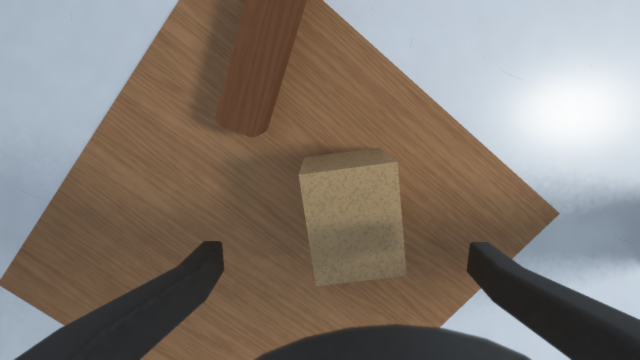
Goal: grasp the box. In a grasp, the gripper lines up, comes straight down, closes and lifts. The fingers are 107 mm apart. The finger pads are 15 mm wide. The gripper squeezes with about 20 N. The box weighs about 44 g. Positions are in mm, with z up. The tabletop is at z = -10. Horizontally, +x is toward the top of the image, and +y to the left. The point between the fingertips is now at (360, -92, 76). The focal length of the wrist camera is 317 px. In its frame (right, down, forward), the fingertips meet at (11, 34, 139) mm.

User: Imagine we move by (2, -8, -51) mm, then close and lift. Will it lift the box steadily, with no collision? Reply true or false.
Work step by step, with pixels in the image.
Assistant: Open fingertips: (263, 213) and (444, 213)
Their height above the table: 36 mm
Way in: clear.
The fingers overlap it by 18 mm from their tips.
Width at the pads: 52 mm
Once gripped, the pads press on it about 5° from head-on.
Weight: about 44 g
Center of mass: (350, 210), 1 mm horizontally from the middle of where it's gripped
The pads can hold that.
Answer: true

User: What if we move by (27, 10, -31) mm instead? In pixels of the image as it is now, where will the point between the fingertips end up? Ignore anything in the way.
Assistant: (323, 179)
